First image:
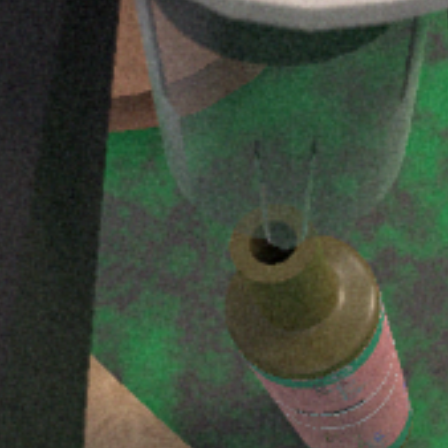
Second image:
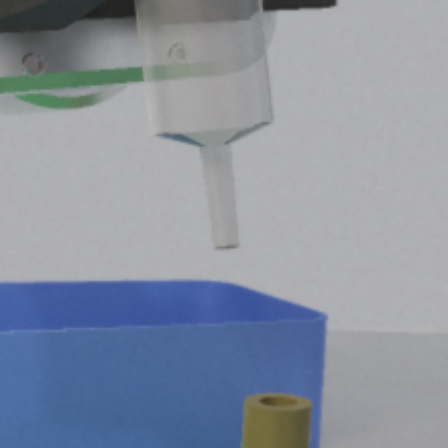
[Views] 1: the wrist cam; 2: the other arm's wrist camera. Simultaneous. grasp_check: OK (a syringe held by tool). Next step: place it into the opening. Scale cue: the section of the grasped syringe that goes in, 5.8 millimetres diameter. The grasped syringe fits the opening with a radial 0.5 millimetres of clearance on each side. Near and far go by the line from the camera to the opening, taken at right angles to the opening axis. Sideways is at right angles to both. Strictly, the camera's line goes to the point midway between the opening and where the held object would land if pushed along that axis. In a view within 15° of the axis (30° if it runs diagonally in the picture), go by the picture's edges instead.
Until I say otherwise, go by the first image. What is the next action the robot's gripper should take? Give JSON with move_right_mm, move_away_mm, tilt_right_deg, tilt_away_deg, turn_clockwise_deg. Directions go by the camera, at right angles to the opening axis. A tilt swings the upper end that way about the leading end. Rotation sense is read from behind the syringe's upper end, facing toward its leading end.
{"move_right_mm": -2.1, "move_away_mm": 12.8, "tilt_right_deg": -9, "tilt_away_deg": 5, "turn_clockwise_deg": 0}
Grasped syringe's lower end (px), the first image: (285, 229)
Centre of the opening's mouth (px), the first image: (272, 242)
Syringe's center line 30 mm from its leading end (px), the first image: (284, 84)
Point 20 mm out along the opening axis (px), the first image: (242, 175)
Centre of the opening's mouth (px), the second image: (278, 401)
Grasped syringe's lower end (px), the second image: (226, 247)
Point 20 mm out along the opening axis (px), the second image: (284, 291)
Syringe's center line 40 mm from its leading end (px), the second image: (201, 28)
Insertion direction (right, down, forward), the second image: [-0.06, 1.00, 0.06]
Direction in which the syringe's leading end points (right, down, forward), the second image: [0.10, 0.99, 0.14]
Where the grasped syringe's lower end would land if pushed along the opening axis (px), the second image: (219, 389)
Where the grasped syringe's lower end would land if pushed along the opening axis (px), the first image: (321, 313)
